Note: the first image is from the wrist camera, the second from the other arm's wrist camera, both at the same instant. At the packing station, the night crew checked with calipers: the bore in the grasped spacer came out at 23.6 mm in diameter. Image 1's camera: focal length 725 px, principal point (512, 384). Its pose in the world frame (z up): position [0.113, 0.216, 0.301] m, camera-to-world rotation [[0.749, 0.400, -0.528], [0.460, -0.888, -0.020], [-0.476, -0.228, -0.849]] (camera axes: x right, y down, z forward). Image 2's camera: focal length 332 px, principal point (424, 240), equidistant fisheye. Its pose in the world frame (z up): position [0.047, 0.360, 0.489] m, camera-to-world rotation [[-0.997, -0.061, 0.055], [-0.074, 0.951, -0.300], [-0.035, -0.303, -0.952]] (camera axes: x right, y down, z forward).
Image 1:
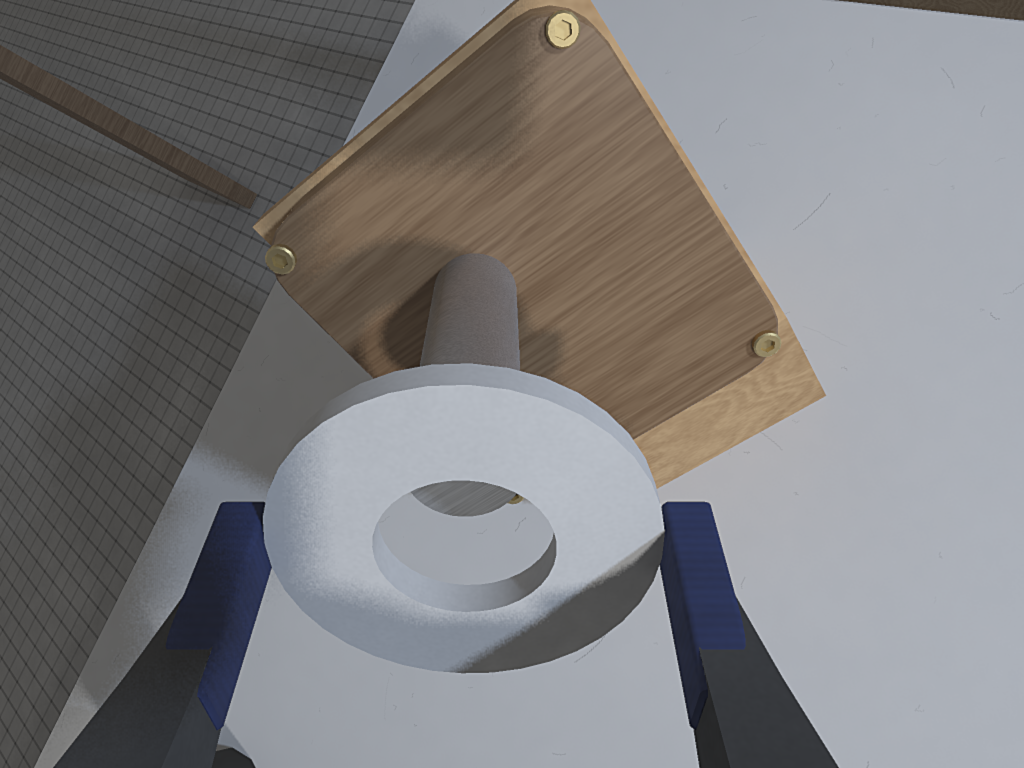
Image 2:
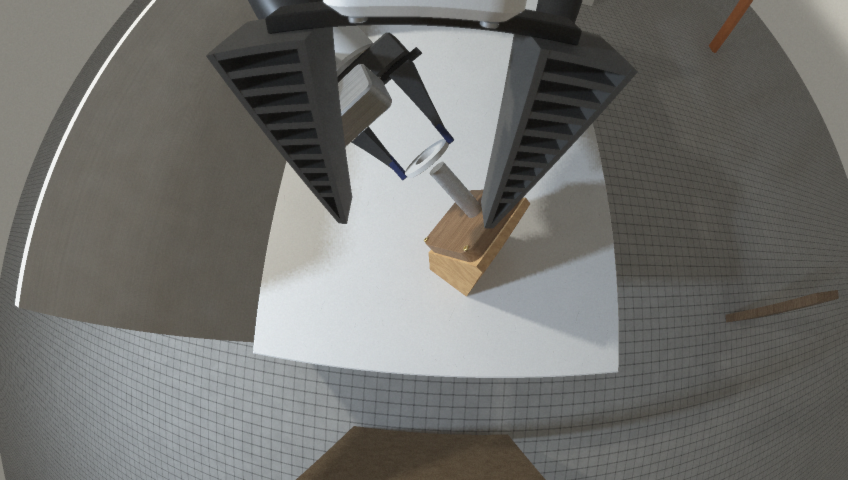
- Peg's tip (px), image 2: (436, 167)
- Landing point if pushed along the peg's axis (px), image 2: (435, 168)

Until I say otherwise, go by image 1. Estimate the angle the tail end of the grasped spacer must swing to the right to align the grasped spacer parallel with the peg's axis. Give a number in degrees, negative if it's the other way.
1
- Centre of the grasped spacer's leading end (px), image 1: (466, 524)
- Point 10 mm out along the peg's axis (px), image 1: (460, 517)
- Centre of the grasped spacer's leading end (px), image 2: (428, 160)

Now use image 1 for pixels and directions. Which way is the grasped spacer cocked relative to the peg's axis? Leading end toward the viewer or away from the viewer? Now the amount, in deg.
Toward, 1 deg
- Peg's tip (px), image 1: (463, 470)
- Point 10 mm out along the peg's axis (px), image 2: (429, 160)
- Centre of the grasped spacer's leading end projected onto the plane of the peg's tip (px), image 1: (469, 471)

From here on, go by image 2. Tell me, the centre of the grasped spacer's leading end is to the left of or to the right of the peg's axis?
Left

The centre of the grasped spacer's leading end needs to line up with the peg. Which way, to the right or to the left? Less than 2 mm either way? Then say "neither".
neither

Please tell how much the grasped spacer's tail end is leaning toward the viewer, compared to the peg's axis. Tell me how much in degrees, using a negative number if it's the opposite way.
-1
